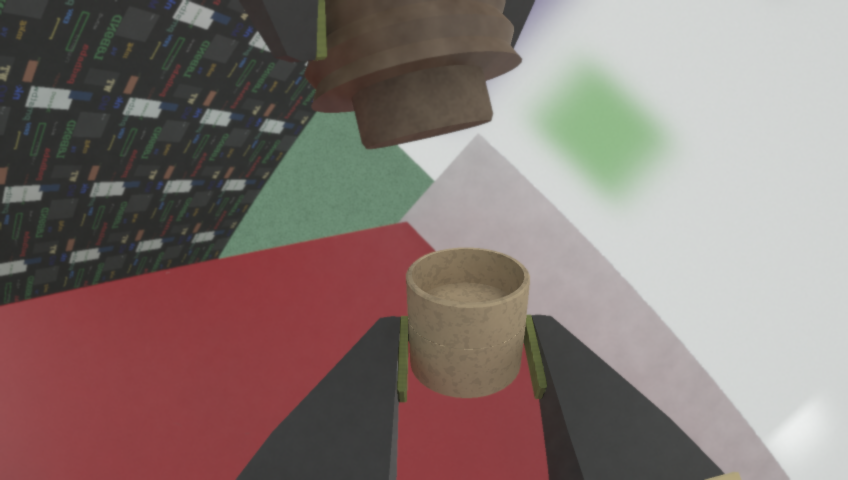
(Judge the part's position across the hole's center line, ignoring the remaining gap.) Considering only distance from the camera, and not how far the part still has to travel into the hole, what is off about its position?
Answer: It is too close to the camera
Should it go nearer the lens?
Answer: No
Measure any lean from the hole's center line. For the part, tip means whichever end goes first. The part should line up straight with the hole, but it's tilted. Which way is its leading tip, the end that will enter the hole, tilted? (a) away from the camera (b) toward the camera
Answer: b
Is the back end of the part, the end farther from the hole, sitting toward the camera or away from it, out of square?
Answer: Away from it
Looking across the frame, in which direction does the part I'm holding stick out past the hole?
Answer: To the left.
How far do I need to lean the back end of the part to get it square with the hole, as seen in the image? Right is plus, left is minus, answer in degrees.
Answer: 12°
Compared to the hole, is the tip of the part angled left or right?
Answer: Right.
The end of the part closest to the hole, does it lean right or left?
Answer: It leans right.
